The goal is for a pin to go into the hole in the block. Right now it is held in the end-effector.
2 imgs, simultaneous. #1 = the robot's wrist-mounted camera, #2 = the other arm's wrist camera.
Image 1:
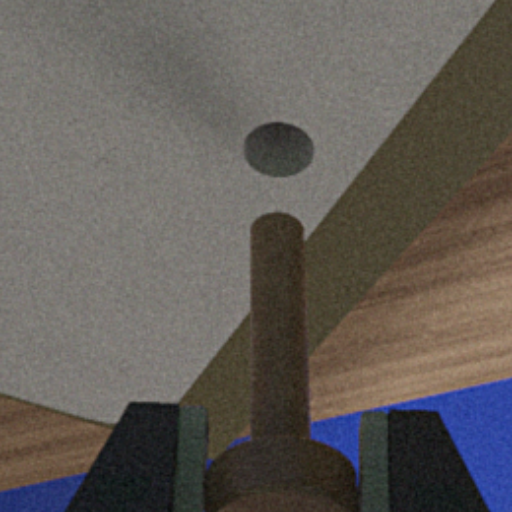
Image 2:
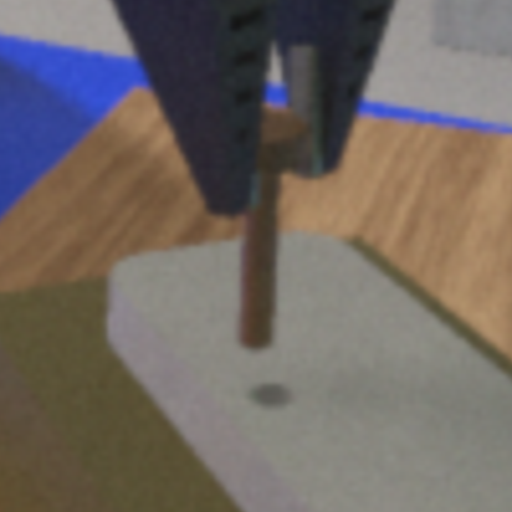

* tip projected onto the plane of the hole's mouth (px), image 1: (278,176)
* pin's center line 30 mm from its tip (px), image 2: (263,160)
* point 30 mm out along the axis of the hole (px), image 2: (282,210)
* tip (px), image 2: (256,342)
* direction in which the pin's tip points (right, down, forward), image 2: [-0.04, 0.98, 0.20]
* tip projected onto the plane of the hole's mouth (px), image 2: (253,388)
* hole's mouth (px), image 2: (272,395)
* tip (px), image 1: (277,229)
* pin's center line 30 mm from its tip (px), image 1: (281,473)
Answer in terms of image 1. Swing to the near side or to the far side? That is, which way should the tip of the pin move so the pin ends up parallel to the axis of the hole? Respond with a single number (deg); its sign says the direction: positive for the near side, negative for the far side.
1
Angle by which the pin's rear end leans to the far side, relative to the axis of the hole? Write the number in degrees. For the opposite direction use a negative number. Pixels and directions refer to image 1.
-1
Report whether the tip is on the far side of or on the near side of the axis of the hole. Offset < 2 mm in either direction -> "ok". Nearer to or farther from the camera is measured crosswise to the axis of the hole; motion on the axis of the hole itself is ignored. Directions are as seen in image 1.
far side
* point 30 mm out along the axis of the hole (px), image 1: (270,384)
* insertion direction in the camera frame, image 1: [0.01, -0.85, 0.53]
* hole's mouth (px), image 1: (278,150)
